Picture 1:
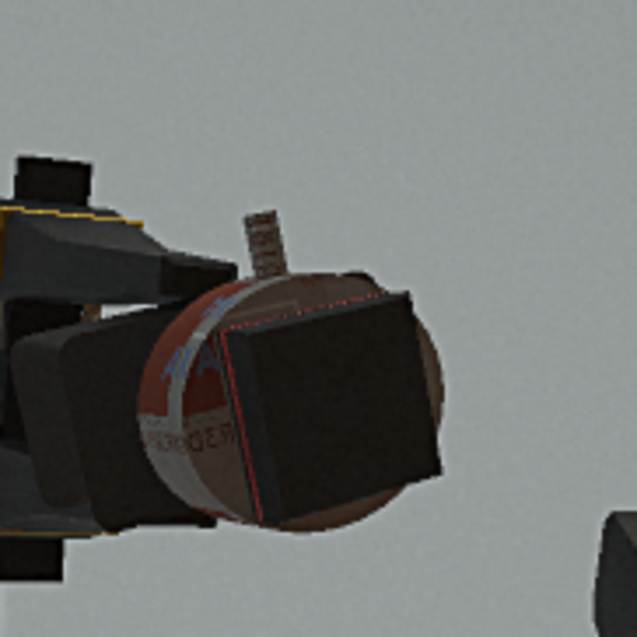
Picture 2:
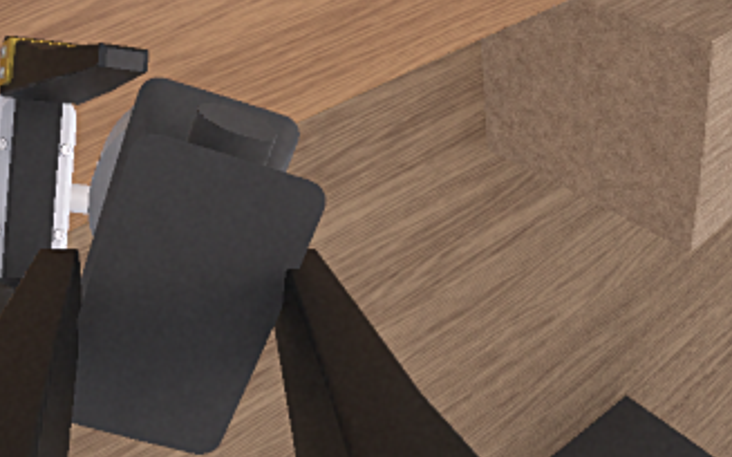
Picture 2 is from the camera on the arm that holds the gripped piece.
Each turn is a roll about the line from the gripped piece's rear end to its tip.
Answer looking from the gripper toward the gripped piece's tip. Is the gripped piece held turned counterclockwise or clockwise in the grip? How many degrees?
clockwise, 16.9 degrees
